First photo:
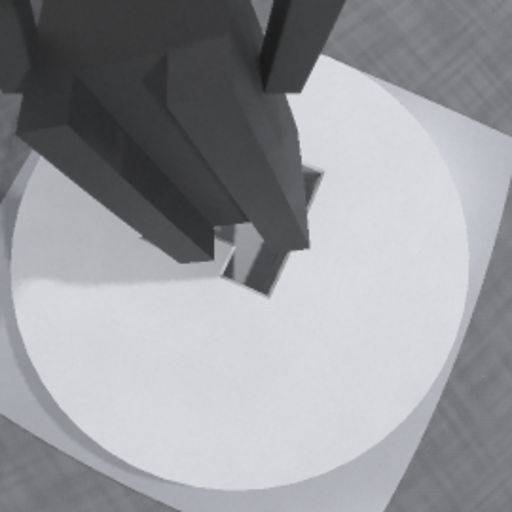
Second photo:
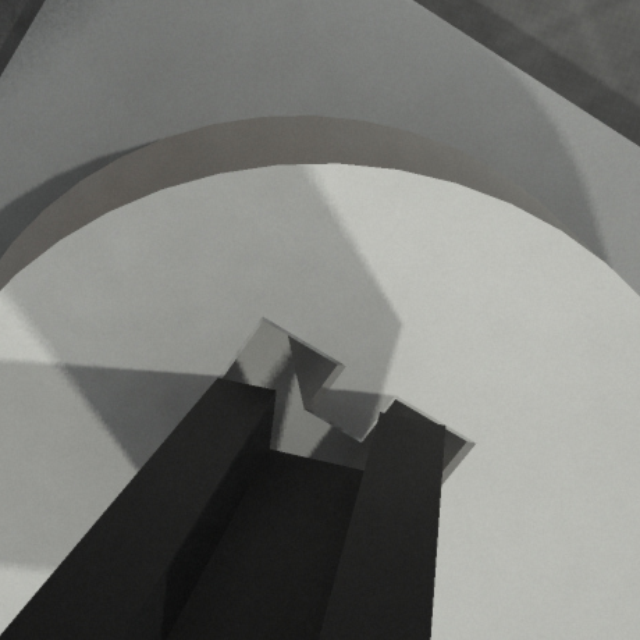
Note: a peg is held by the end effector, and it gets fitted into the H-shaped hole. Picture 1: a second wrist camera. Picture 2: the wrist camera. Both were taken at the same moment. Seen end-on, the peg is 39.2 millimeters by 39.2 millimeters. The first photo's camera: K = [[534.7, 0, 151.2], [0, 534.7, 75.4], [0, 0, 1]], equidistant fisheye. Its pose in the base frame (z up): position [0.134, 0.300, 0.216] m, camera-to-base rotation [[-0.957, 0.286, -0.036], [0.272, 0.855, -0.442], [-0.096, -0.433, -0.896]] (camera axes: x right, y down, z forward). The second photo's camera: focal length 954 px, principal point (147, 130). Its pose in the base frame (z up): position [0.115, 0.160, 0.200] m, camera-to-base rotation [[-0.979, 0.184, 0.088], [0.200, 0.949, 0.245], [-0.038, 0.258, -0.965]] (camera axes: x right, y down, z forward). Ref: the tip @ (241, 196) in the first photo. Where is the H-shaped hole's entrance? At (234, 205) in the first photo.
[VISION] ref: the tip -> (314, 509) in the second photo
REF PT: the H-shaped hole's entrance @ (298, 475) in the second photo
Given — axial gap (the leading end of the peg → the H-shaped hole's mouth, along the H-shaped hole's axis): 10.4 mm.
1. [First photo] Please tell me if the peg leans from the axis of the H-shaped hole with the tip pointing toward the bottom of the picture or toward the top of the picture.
Down
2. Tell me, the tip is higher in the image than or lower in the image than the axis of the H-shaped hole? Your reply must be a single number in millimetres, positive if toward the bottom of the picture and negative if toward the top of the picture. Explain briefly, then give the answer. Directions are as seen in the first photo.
Tip at (241, 196), H-shaped hole at (234, 205)
Gap along the axis ≈ 10.4 mm
Pushed straight in, it lands at (239, 203)
Its miss has a component of 1.6 px toward the top of the picture
Scale that way ≈ 3.0 px/mm
Offset = 1.6 / 3.0 = 0.5 mm
Answer: -0.5
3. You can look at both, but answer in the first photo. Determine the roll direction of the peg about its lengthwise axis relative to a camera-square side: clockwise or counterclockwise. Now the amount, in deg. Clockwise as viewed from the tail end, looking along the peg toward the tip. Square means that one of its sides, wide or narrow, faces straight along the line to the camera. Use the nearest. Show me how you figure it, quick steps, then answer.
Across its tip, its midline runs from (180, 204) to (304, 186)
Square to the camera, that would run from (187, 231) to (293, 159)
So it's rolled about 29° clockwise
Answer: Clockwise, 29°
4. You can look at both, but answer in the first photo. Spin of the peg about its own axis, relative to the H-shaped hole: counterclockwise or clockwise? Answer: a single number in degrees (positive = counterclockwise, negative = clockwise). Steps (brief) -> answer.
Across its tip, its midline runs from (180, 204) to (304, 186)
Matched to the H-shaped hole, that would run from (187, 177) to (299, 216)
So it's rolled about 28° counterclockwise
Answer: 28
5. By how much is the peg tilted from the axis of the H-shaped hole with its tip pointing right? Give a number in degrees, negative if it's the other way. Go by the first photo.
17
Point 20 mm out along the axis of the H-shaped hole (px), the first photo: (237, 190)
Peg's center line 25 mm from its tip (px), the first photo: (217, 162)
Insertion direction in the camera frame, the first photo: [0.10, 0.43, 0.90]
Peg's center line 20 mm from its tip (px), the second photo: (294, 565)
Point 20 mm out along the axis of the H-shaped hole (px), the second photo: (311, 549)
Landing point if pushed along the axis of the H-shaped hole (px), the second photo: (307, 473)
